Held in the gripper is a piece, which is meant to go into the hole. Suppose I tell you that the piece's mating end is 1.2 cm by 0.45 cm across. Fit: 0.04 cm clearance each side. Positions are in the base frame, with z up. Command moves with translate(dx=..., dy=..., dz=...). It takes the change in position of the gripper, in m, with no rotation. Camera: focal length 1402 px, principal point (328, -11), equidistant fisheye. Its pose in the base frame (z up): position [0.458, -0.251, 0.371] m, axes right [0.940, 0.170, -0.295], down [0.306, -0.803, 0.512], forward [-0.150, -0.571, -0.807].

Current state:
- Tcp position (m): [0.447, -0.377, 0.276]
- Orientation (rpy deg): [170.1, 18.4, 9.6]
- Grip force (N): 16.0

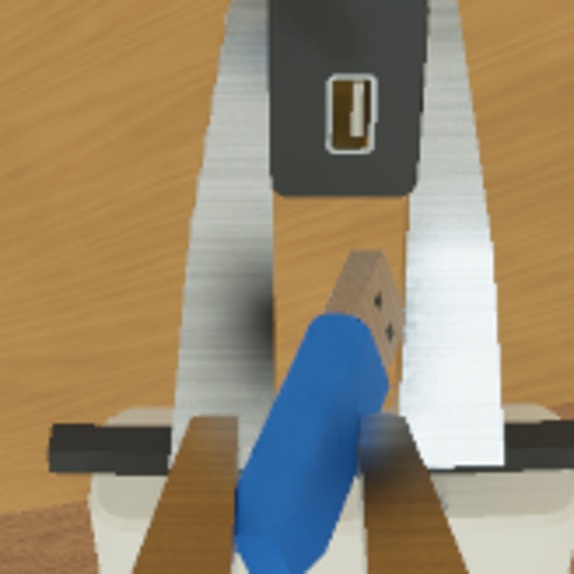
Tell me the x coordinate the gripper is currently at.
0.447

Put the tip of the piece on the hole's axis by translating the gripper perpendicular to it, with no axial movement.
translate(dx=-0.003, dy=0.002, dz=0.001)
